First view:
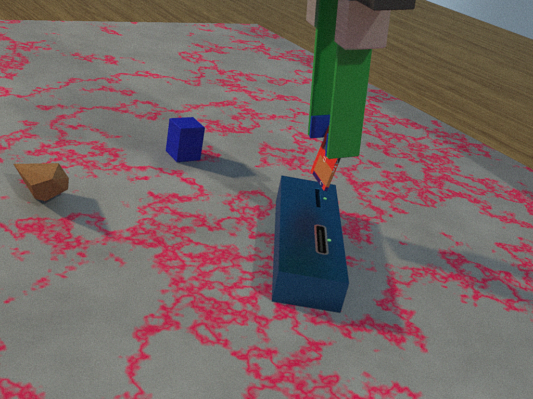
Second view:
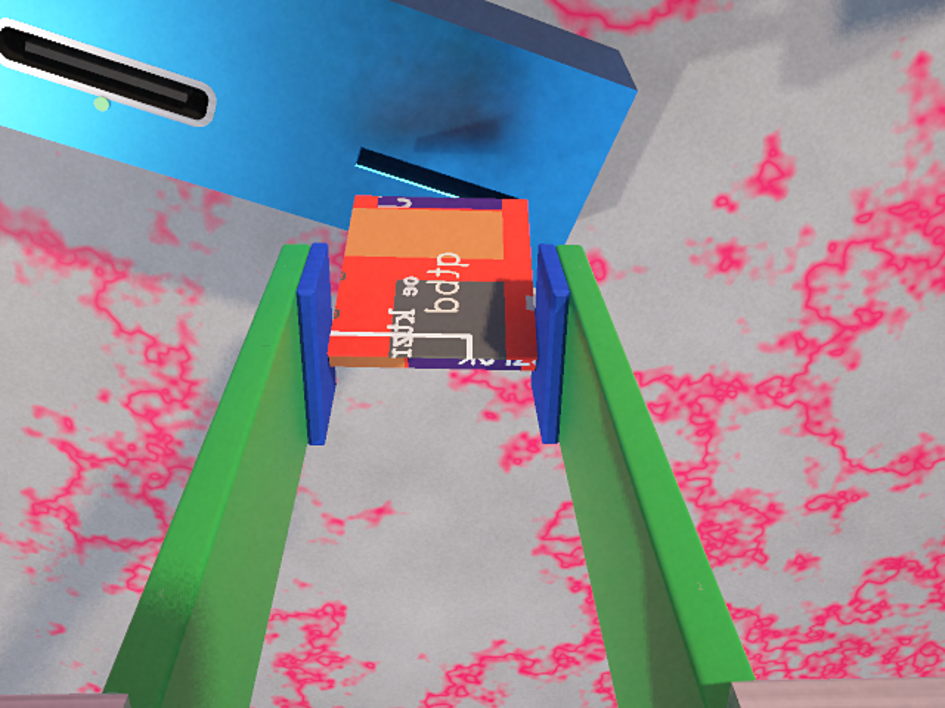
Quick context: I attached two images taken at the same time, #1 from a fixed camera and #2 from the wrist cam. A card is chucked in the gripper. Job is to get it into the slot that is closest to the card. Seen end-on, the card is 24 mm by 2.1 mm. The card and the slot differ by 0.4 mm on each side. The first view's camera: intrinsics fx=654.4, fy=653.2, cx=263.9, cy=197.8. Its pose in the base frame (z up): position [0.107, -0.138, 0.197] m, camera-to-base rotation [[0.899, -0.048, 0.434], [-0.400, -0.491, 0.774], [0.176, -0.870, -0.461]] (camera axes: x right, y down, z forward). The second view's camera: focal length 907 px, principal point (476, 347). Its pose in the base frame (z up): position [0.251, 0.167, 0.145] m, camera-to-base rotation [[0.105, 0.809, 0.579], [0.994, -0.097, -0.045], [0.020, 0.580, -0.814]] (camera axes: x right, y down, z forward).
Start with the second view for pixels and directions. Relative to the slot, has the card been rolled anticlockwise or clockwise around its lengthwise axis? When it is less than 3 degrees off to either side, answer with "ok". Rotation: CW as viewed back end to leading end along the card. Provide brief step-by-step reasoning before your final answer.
Across its leading end, its midline runs from (355, 200) to (526, 204)
Matched to the slot, that would run from (358, 177) to (520, 227)
So it's rolled about 19° anticlockwise
Answer: Anticlockwise

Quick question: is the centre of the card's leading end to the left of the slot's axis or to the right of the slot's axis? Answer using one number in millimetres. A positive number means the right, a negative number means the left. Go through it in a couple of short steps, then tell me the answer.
Leading end at (441, 202), slot at (437, 182)
Gap along the axis ≈ 10.9 mm
Pushed straight in, it lands at (442, 170)
Its miss has a component of 3.9 px to the right
Scale that way ≈ 6.65 px/mm
Offset = 3.9 / 6.65 = 0.6 mm
Answer: +0.6

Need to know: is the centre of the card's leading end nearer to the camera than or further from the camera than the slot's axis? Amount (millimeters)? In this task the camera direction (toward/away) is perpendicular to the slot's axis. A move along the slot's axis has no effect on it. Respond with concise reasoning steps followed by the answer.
The second view: leading end at (441, 202), slot at (437, 182)
The first view: leading end at (318, 181), slot at (317, 197)
Let g be the gap along the axis, d the offset away from the second view's camera, and s the offset to the right in the second view
s ≈ 0.6 mm
In the second view it looks 2.8 mm out along the axis: 0.43 g + 0.91 d = 2.8
In the first view it looks 9.6 mm out along the axis: 0.9 g + 0.19 d + 0.4 s = 9.6
Solving: g = 10.8 mm, d = -2.0 mm
Answer: 2.0 mm nearer

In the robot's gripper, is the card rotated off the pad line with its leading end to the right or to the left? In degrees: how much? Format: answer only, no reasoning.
2 degrees right

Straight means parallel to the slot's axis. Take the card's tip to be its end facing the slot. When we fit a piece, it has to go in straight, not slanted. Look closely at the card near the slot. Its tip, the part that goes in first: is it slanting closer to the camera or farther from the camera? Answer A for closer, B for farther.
A

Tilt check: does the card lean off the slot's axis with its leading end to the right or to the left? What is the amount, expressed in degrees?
1 degree right
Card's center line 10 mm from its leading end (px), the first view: (324, 166)
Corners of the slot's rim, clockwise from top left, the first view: (315, 188), (319, 188), (321, 207), (316, 206)
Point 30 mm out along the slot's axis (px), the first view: (328, 153)
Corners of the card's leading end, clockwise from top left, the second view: (355, 194), (527, 198), (526, 211), (356, 207)
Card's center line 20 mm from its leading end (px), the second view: (436, 295)
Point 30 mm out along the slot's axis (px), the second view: (434, 286)
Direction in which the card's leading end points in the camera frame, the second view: [0.00, -0.69, 0.72]
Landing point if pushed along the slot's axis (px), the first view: (314, 197)
